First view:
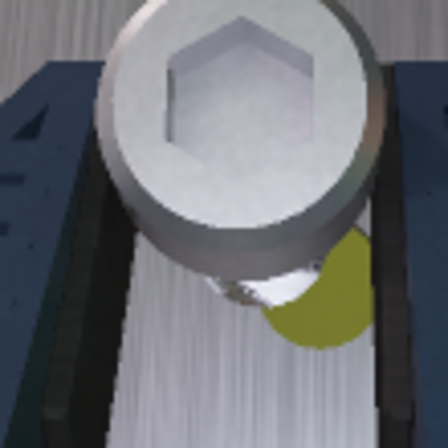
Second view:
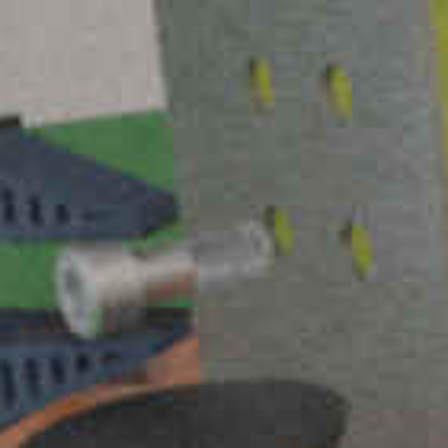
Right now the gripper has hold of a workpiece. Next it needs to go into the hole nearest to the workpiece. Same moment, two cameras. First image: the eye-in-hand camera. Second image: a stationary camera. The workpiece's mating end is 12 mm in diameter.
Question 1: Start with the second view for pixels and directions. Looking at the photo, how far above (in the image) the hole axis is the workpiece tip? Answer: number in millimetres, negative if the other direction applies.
5.1
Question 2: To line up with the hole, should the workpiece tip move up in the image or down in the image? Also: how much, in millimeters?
5.1 mm down
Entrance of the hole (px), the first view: (320, 279)
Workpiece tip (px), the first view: (261, 236)
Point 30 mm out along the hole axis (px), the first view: (321, 208)
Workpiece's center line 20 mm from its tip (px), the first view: (252, 178)
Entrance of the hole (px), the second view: (355, 250)
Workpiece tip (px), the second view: (258, 249)
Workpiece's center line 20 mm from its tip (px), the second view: (170, 270)
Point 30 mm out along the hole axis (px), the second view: (230, 282)
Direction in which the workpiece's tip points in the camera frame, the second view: [0.81, -0.16, 0.56]
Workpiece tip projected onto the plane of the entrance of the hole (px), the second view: (350, 226)
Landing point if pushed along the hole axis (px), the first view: (267, 286)
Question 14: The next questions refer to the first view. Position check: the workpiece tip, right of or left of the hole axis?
Left
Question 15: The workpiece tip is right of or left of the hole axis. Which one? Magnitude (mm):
5.1 mm left
